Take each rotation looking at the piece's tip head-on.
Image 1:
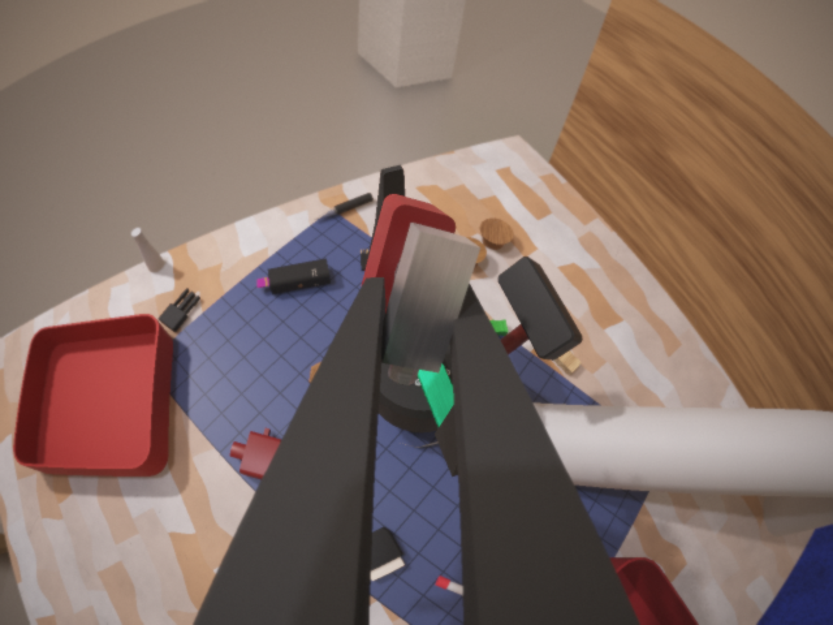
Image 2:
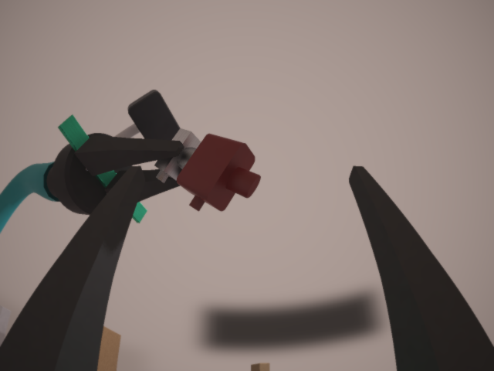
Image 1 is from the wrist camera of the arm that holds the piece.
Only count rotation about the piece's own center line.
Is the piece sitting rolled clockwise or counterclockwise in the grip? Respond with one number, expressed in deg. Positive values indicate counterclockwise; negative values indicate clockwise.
16
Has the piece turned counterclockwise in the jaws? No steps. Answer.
yes
